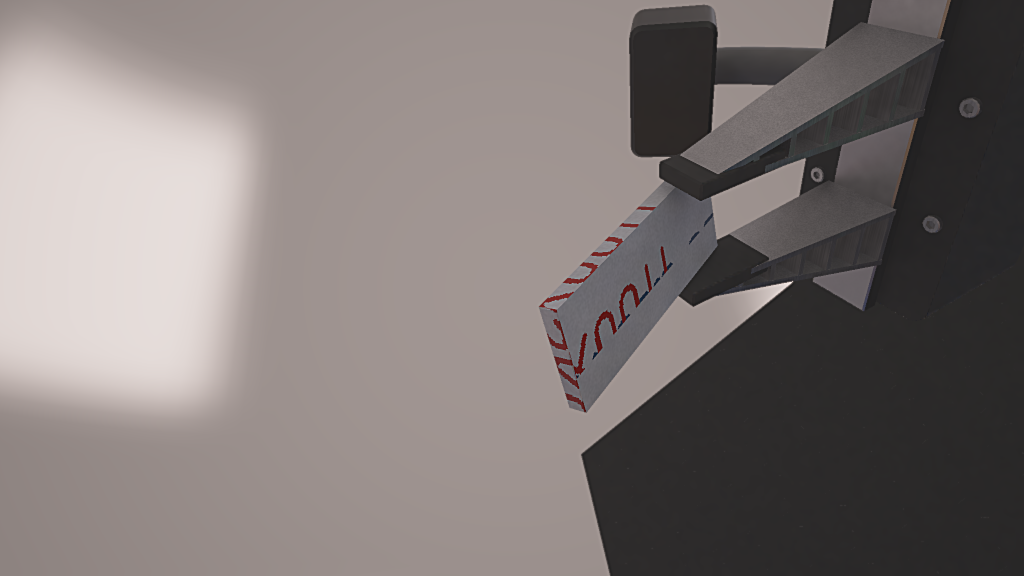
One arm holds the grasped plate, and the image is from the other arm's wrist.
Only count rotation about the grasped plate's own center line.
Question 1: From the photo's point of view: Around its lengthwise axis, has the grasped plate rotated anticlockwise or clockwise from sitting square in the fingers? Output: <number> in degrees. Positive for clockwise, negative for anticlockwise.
-11

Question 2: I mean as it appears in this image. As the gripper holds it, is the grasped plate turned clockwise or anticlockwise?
Anticlockwise
